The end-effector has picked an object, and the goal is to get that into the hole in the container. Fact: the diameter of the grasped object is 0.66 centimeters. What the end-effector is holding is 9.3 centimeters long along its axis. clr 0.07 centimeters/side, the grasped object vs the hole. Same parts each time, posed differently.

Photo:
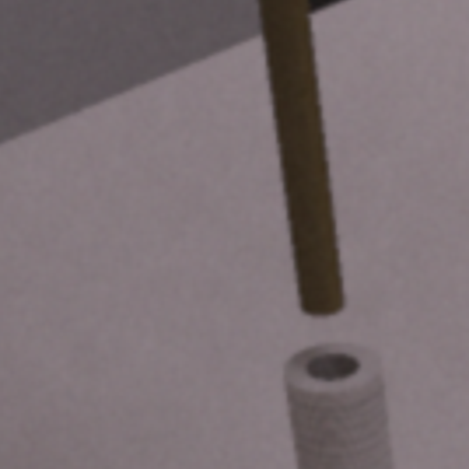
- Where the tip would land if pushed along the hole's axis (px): [329, 361]
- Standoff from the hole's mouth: 9.6 mm

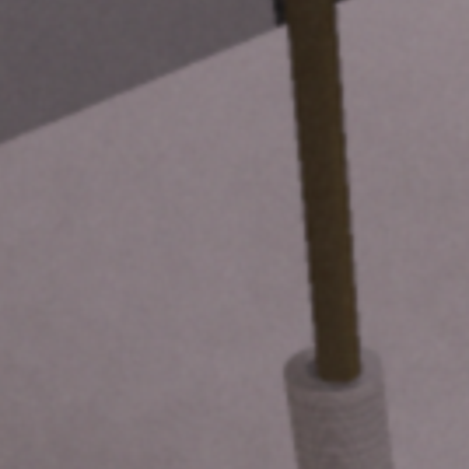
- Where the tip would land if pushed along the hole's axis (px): [340, 378]
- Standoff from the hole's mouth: 1.2 mm

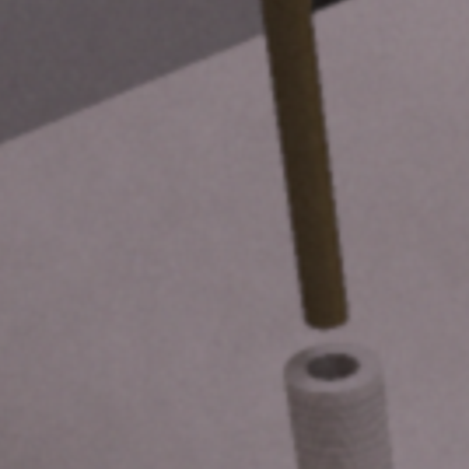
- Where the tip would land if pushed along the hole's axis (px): [332, 367]
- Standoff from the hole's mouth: 8.4 mm

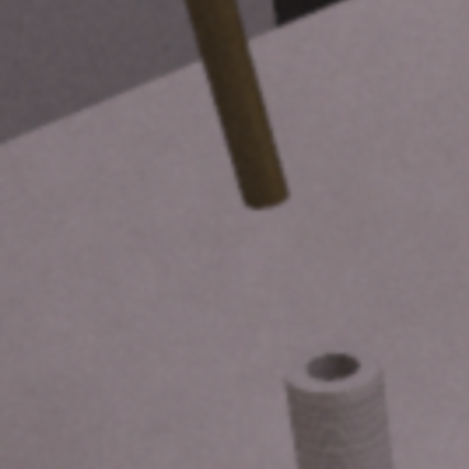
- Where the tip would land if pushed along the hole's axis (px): [290, 363]
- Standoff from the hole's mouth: 27.5 mm

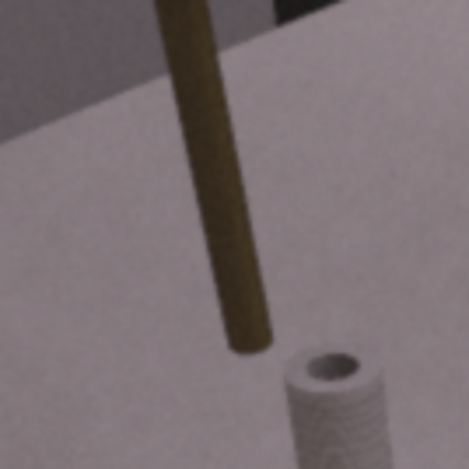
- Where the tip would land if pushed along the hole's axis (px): [258, 388]
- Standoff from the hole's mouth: 7.9 mm

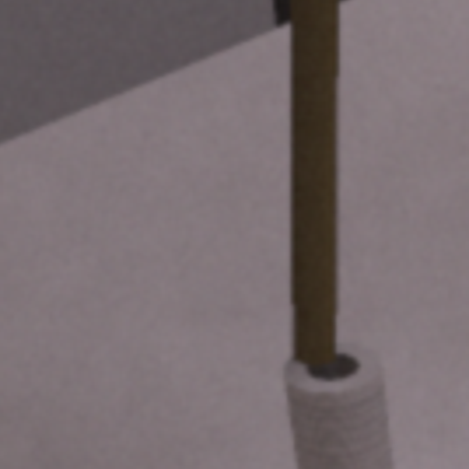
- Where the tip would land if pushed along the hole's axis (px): [314, 360]
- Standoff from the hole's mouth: 0.7 mm

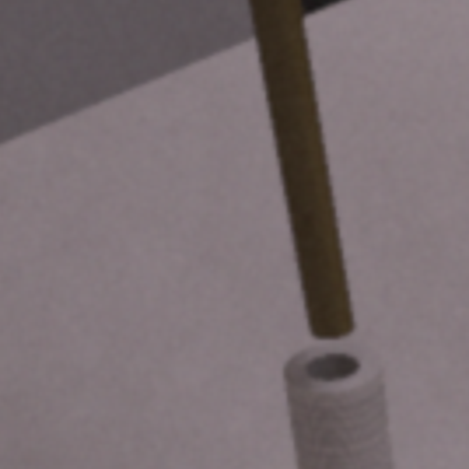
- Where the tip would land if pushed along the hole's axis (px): [338, 377]
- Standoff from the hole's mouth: 8.5 mm

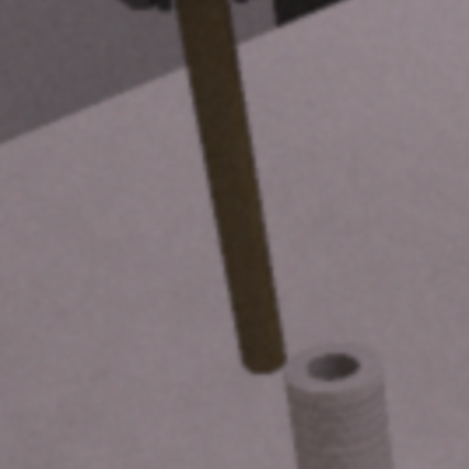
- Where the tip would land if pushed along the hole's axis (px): [266, 373]
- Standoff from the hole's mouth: 2.5 mm
